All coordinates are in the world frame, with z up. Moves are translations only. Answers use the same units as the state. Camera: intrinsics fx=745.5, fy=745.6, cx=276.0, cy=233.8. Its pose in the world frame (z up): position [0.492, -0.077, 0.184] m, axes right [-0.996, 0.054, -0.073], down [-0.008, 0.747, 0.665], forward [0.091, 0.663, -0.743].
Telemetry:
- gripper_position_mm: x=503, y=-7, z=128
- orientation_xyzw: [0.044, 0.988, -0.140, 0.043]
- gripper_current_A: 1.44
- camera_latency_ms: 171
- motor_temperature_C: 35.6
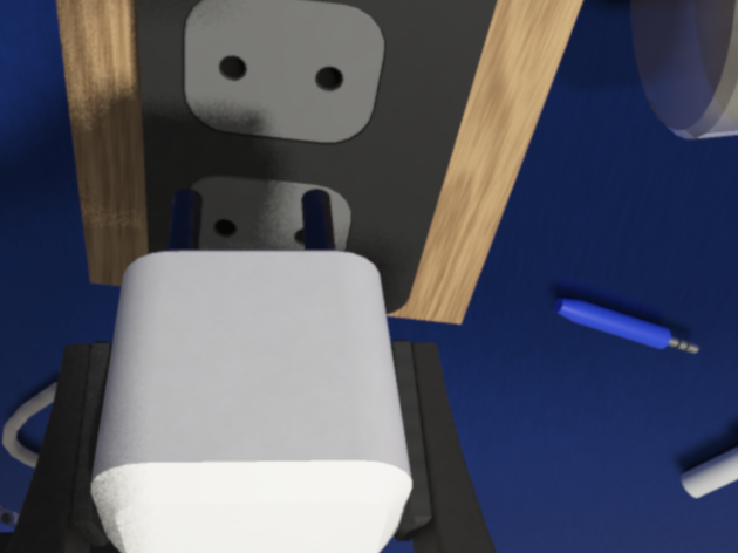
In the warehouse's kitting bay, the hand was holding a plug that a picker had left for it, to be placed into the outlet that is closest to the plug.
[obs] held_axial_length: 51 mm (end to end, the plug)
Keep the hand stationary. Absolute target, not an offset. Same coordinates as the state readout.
x=503, y=-7, z=128
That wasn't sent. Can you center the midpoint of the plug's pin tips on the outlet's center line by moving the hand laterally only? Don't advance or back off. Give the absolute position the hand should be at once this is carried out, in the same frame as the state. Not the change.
x=502, y=-3, z=128
